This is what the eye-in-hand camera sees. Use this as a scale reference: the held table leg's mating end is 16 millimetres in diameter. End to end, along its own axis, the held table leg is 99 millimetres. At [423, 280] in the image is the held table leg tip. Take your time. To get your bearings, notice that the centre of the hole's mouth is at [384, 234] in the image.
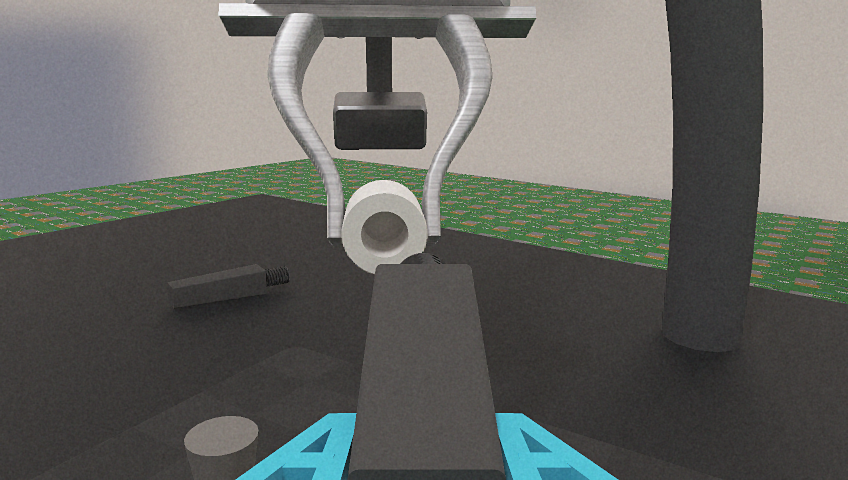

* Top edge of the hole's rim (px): [384, 211]
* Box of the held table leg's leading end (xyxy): [396, 254, 449, 305]
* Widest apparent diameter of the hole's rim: 47 px
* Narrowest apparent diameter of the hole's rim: 46 px
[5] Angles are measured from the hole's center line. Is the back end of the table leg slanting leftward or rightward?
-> It slants leftward.
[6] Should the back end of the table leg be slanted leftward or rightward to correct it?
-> It should be slanted rightward.
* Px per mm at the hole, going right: 2.8
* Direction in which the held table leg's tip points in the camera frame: [0.00, -0.22, 0.97]
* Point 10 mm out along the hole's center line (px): [385, 241]
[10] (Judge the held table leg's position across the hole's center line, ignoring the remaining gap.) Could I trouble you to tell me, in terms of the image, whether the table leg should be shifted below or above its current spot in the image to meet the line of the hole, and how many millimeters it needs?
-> Below, 1.0 mm
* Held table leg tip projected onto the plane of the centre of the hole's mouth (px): [410, 231]
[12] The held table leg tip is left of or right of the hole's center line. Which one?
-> Right
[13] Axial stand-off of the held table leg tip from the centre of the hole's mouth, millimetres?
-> Can't tell exactly when looking along the axis: about 44 to 67 mm. A side view would help.
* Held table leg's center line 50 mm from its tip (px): [424, 357]
